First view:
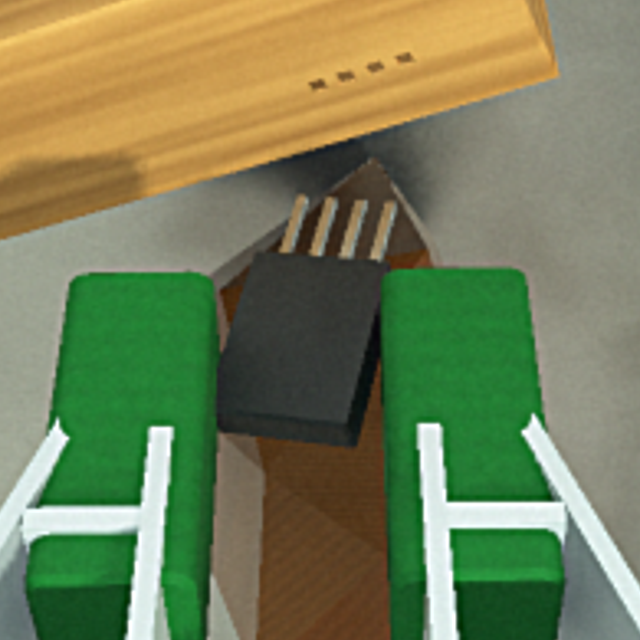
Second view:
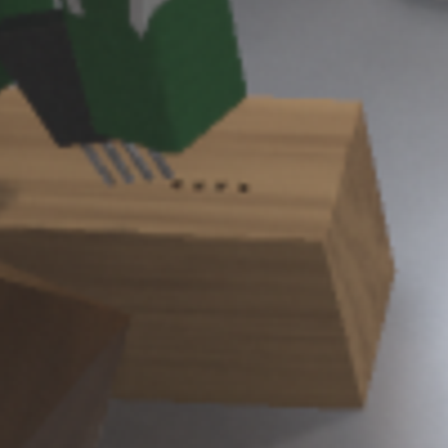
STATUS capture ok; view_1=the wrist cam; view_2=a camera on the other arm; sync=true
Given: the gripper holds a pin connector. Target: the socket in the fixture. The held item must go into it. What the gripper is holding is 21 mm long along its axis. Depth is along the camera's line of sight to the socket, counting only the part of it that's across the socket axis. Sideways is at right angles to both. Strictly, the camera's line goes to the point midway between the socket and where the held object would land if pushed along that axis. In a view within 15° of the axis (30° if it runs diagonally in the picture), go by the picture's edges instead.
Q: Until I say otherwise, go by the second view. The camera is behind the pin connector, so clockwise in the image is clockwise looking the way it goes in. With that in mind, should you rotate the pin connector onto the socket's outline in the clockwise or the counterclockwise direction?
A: Rotate it in the counterclockwise direction.
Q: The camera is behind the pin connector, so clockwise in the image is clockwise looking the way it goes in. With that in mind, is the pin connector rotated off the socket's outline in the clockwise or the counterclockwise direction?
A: It's rotated off in the clockwise direction.
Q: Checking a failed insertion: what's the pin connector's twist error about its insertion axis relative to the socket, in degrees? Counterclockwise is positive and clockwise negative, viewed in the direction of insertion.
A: -8°
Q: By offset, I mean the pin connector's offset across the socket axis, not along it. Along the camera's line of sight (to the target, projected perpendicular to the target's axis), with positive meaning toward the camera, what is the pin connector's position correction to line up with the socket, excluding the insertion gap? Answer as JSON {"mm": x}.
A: {"mm": -4.1}
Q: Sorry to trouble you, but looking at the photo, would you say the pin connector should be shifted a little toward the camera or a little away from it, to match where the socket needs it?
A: away
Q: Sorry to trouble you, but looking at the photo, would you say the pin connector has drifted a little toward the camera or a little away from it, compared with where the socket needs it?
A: toward
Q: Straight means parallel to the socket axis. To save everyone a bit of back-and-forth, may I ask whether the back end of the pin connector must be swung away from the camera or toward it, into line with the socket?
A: Toward
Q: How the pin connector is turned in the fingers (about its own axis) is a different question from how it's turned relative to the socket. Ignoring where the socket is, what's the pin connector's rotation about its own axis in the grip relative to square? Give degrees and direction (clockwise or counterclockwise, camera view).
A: 13° counterclockwise
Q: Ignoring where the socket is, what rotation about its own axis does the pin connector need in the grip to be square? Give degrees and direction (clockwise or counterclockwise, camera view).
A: 13° clockwise
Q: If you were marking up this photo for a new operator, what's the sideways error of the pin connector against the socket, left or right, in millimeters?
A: Left, 6.8 mm
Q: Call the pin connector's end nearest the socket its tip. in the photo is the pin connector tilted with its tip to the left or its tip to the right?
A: right
